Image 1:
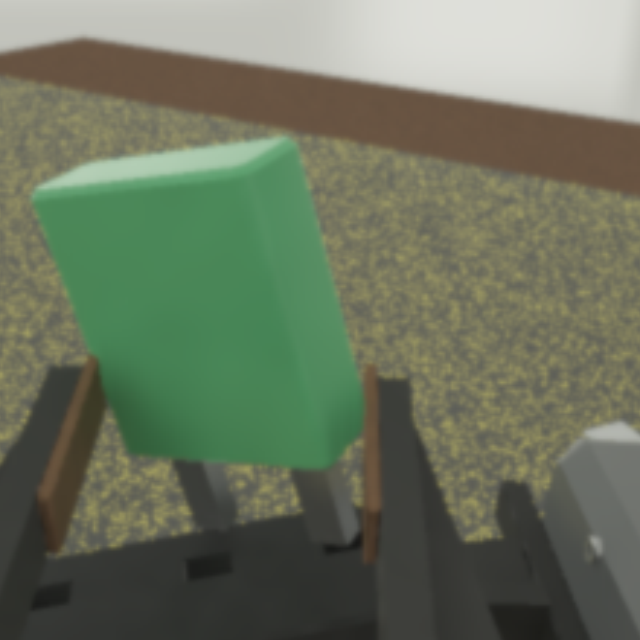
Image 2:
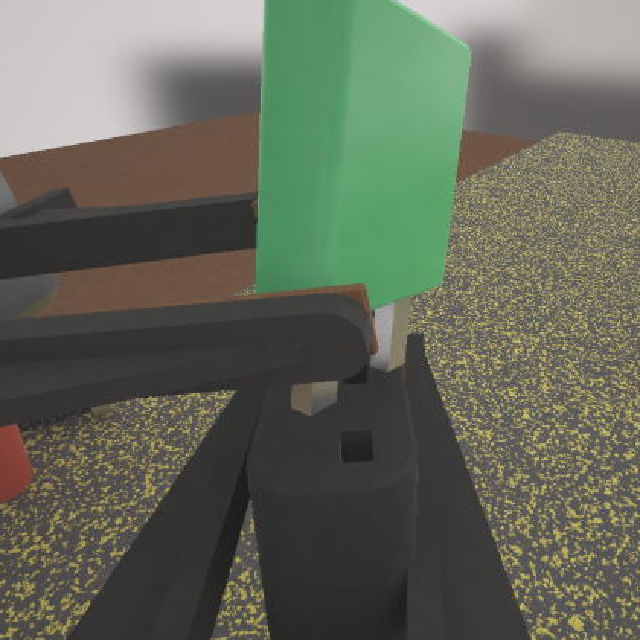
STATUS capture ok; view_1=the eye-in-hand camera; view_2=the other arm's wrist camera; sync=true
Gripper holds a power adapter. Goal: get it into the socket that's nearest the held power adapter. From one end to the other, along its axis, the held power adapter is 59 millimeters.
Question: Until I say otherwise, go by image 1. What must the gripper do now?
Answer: Tilt the power adapter's rear end 7 degrees to the right and 6 degrees nearer to the camera, pivoting on its tip. Turn it 36 degrees anticlockwise, as seen from its rear end. Then guide it straight in.

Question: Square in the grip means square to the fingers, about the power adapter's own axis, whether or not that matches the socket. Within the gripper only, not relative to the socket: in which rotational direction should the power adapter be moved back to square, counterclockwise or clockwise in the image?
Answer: Counterclockwise
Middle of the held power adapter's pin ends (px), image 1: (275, 530)
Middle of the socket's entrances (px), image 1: (277, 552)
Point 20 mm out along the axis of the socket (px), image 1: (259, 448)
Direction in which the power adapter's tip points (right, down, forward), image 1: [0.23, 0.90, 0.37]
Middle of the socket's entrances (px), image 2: (355, 405)
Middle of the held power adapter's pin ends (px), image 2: (354, 385)
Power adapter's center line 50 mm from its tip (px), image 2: (379, 83)
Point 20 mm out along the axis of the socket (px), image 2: (352, 303)
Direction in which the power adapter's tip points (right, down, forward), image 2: [-0.10, 0.96, 0.25]
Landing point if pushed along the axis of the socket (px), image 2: (355, 406)
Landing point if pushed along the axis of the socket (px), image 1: (278, 553)
